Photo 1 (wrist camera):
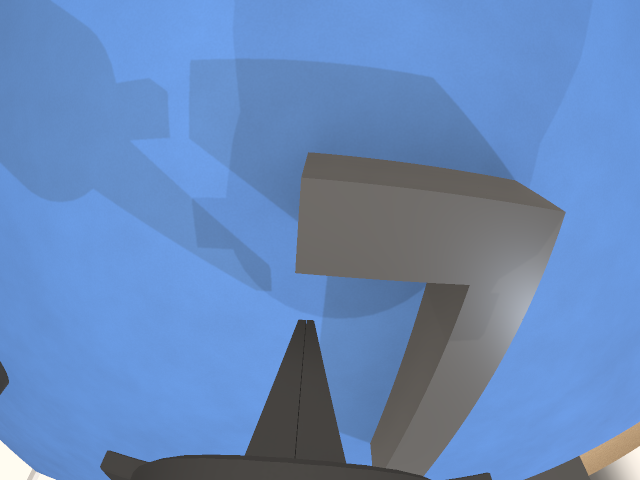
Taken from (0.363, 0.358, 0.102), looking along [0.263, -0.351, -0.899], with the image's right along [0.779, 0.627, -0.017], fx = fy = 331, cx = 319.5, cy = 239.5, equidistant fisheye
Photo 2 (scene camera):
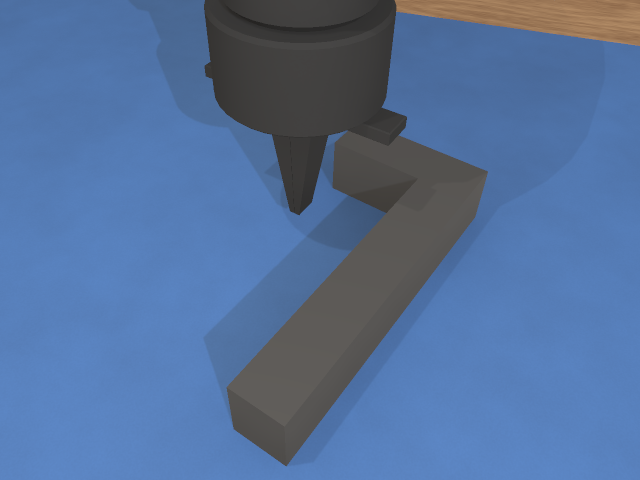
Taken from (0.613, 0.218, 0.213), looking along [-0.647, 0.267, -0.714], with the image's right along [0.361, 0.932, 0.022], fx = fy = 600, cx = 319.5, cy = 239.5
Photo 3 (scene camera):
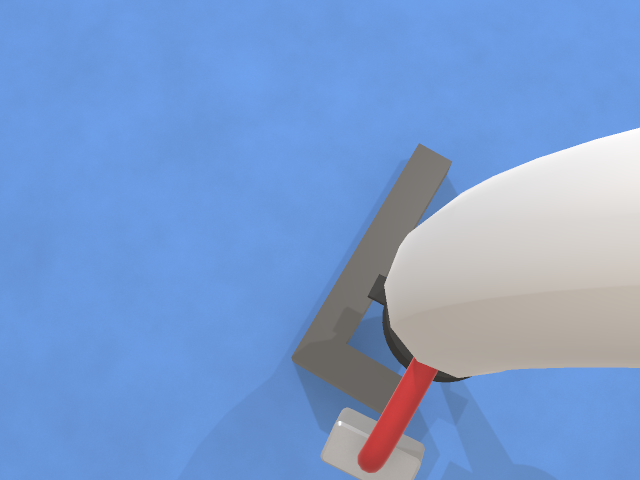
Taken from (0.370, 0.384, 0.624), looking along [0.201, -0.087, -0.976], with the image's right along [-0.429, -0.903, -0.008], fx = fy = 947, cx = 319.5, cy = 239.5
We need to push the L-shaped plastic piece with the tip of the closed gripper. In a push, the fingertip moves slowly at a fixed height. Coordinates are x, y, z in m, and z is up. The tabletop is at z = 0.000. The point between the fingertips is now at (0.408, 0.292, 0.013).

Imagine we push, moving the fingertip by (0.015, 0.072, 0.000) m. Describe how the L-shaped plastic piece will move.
It slides, and turns clockwise by about 15° (seen from above).

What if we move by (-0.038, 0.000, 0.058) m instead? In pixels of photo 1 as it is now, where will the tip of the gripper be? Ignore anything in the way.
(140, 418)
